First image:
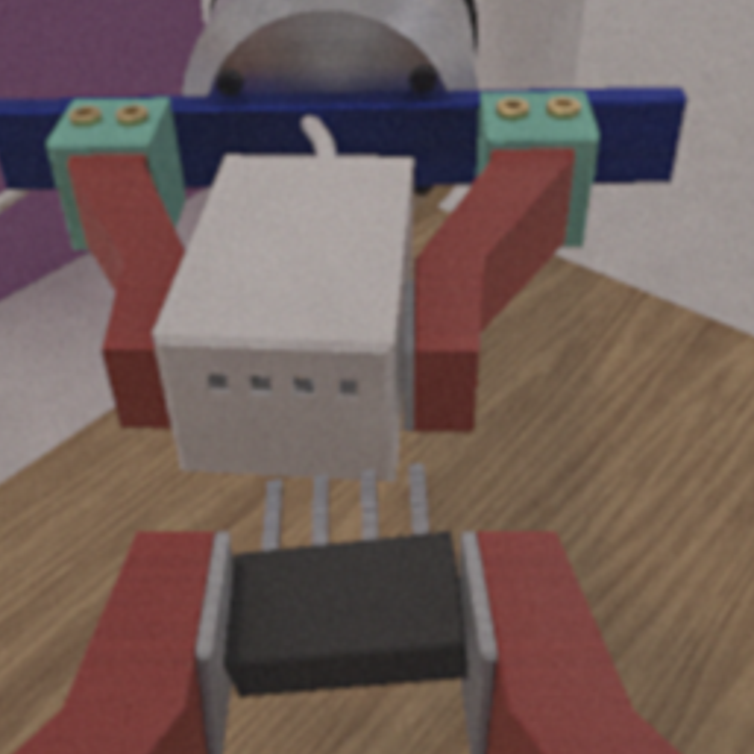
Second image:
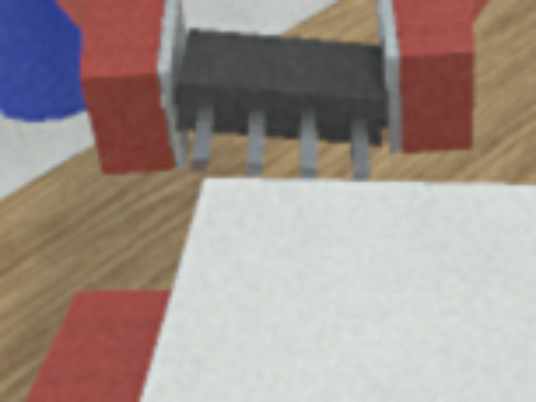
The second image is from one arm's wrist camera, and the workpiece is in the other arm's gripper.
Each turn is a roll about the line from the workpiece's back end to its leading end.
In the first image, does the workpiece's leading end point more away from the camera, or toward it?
Away
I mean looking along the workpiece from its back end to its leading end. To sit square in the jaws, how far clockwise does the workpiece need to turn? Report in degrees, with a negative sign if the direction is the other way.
10
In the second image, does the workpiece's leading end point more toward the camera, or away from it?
Toward
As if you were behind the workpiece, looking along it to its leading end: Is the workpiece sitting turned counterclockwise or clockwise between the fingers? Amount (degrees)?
10° counterclockwise
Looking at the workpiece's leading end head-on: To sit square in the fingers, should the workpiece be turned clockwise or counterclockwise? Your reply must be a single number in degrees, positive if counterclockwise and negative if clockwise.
10
